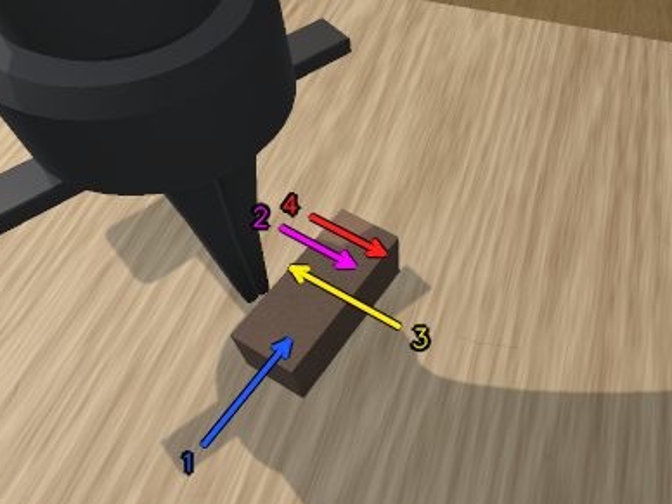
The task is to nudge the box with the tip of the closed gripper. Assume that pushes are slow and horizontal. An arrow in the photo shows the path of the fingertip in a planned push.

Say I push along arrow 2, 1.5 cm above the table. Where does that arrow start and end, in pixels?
From (282, 228) to (352, 265)

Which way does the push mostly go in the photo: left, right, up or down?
right

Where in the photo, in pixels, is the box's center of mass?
(323, 300)

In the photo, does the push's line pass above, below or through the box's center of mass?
Above it

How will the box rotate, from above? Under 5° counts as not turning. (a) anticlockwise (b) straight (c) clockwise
c
